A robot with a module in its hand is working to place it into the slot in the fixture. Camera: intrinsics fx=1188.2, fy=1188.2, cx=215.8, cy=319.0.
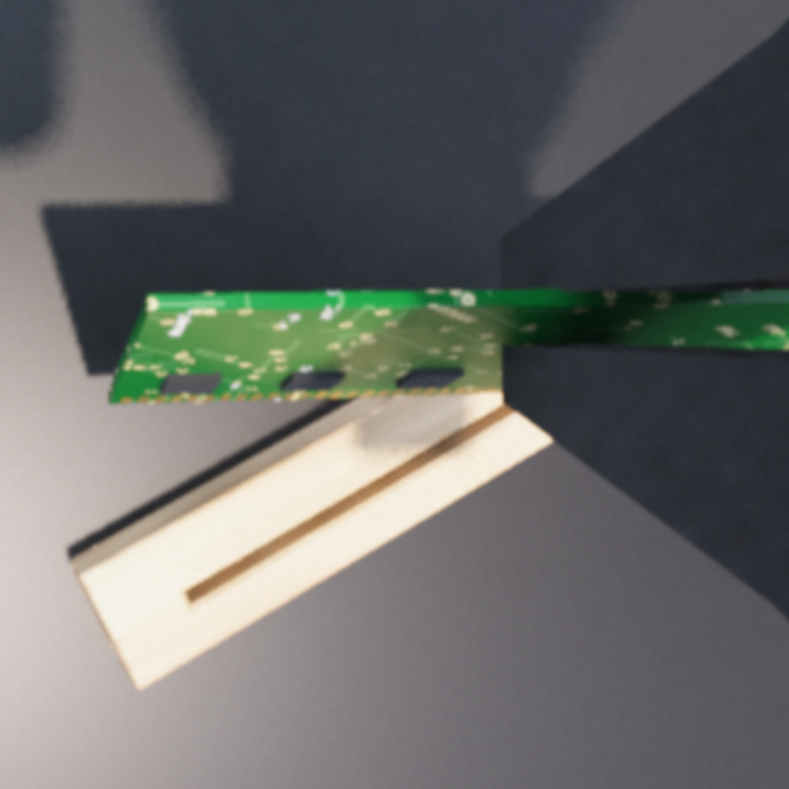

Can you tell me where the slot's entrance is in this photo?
(474, 430)
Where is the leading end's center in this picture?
(457, 388)
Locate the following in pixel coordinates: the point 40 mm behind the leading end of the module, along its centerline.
(608, 304)
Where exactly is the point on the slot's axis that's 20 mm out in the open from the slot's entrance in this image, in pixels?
(557, 446)
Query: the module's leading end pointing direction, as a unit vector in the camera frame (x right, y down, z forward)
[-0.17, 0.26, 0.95]
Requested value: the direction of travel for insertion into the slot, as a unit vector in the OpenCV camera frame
[-0.29, 0.00, 0.96]
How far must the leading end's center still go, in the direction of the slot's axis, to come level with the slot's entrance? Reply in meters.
0.007 m
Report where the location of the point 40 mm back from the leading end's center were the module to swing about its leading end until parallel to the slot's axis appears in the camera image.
(659, 411)
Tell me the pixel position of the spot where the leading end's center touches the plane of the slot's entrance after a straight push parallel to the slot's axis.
(430, 385)
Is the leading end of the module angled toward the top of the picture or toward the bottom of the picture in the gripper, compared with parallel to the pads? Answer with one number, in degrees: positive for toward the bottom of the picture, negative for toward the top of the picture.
15
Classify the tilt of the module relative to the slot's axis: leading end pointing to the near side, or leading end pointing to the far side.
far side
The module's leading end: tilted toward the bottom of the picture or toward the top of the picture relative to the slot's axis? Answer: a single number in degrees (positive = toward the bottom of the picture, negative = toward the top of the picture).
14
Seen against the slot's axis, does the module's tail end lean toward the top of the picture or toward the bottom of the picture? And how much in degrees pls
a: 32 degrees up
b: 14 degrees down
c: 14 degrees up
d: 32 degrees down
c
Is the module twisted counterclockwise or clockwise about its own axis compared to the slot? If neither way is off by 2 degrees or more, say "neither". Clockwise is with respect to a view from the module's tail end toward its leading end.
clockwise
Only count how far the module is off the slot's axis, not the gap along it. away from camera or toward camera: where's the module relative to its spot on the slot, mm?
toward camera, 7 mm
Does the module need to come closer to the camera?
No.
